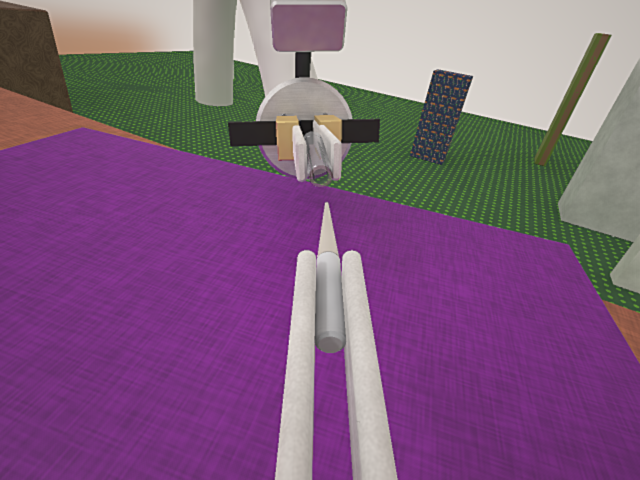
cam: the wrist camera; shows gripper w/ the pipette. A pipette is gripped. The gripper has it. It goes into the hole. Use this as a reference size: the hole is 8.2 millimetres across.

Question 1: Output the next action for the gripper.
Swing the pipette's rear end 5 degrees to the right and 4 degrees away from the viewer, pivoting on its tip. Move the pipette 2.4 mm toward the viewer. Then slide it straight in.
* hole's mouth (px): (320, 176)
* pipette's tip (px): (326, 203)
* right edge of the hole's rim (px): (328, 174)
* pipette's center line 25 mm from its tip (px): (327, 232)
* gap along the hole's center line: 24.0 mm
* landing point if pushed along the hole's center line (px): (321, 180)
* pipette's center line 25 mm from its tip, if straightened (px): (333, 234)
